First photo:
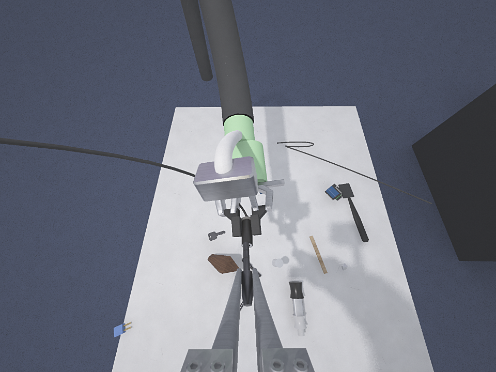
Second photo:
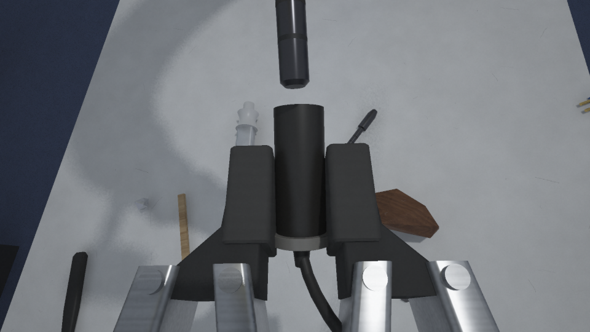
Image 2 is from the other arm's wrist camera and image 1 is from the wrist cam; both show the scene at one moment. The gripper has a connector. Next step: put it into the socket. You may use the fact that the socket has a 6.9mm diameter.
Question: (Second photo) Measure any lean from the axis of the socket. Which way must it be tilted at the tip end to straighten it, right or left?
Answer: left
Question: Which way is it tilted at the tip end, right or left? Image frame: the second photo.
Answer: right
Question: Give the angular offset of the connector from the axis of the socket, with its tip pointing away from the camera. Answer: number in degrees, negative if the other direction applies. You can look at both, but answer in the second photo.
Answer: +2
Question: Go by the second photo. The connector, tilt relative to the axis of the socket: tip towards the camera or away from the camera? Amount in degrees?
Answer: away, 2°
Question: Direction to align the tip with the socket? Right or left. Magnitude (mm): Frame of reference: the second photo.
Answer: right, 0.7 mm
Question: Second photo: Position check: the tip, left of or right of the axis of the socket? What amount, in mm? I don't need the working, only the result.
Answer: left, 0.7 mm
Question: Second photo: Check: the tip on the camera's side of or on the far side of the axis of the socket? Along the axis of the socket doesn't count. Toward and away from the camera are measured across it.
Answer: camera's side
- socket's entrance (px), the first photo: [247, 245]
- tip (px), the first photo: [245, 242]
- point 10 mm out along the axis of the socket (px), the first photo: [247, 254]
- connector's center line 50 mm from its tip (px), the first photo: [247, 296]
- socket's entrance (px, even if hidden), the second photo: [298, 108]
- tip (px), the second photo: [295, 86]
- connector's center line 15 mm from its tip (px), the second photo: [291, 14]
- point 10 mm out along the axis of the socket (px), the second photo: [297, 68]
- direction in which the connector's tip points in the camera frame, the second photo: [0.06, 1.00, 0.05]
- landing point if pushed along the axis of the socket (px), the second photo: [295, 99]
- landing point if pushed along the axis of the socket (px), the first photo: [245, 240]
